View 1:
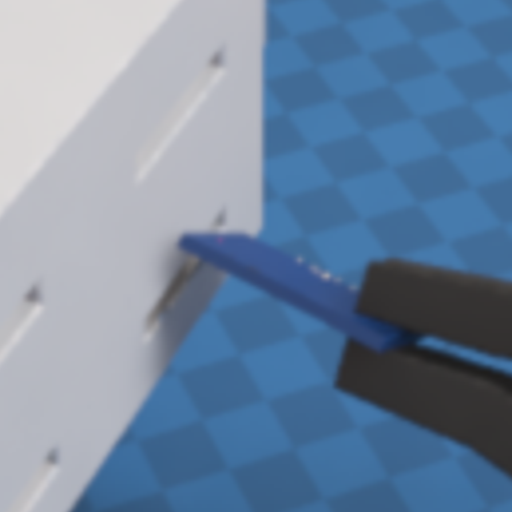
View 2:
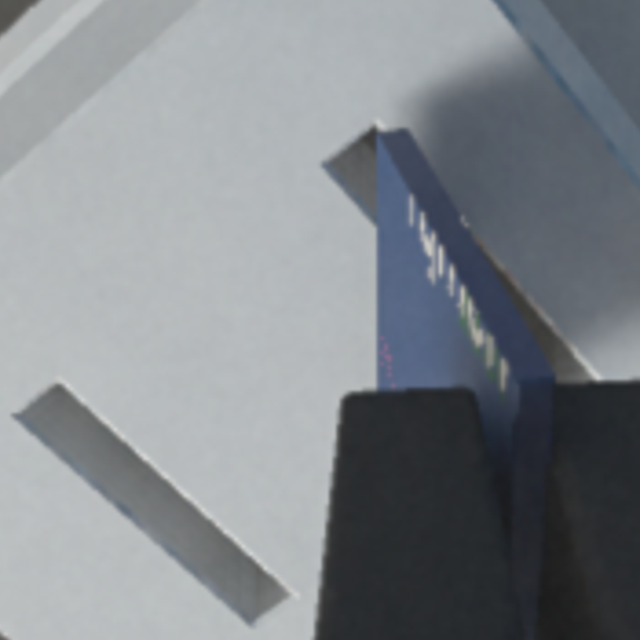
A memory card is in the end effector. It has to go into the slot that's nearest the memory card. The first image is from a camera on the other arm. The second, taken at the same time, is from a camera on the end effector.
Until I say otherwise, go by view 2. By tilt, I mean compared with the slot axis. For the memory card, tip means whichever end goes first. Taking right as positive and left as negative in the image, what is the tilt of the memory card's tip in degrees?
-9°
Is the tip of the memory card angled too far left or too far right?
Too far left
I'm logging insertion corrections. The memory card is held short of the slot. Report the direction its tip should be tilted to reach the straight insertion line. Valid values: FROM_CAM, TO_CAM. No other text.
FROM_CAM
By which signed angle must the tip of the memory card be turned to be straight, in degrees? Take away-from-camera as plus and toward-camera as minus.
+2°
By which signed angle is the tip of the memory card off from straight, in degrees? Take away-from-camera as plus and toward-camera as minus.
-2°
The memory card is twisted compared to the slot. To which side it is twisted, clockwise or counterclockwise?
Clockwise
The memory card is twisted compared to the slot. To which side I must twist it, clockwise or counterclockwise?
Counterclockwise
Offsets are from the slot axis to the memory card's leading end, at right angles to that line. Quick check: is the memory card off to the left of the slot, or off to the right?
It's off to the left.
